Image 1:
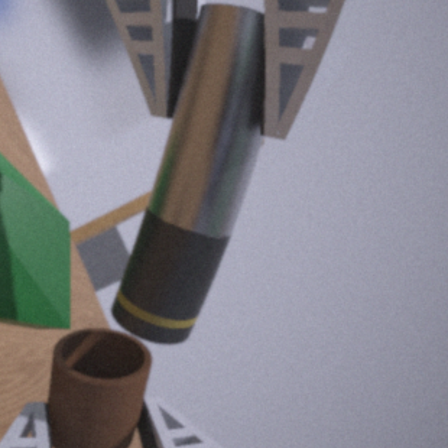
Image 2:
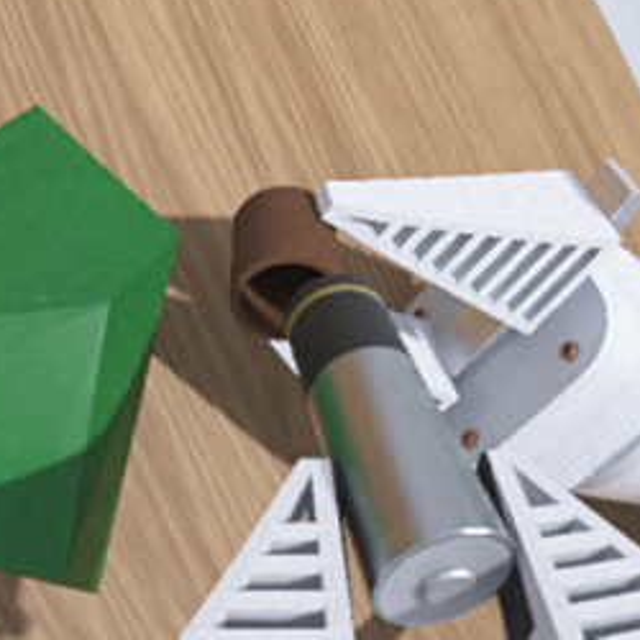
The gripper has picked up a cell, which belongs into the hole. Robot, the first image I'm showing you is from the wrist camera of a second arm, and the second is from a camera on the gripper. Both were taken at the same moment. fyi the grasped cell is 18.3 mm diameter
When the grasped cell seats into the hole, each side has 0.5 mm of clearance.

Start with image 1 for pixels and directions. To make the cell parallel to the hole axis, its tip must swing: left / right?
Right
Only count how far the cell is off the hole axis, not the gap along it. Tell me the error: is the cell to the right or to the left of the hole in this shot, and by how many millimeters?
To the right, 9.0 millimeters
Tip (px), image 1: (150, 321)
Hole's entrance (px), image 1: (103, 353)
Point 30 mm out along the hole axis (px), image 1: (120, 231)
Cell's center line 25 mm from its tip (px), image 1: (191, 214)
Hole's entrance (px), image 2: (288, 301)
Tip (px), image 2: (332, 315)
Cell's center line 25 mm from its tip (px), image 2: (366, 396)
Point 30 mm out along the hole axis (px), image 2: (294, 412)
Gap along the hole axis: 1.04 cm
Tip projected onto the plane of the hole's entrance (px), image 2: (328, 281)
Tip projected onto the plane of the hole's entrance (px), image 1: (142, 360)
